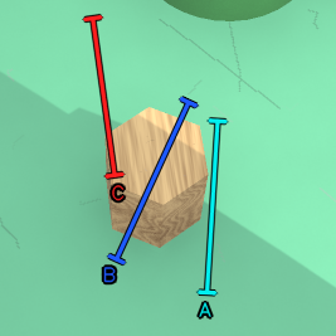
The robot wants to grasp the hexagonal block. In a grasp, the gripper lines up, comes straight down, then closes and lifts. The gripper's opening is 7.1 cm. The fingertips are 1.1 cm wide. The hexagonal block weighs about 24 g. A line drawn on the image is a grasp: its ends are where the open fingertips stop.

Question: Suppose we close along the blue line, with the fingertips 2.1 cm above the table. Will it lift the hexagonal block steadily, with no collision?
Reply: Yes
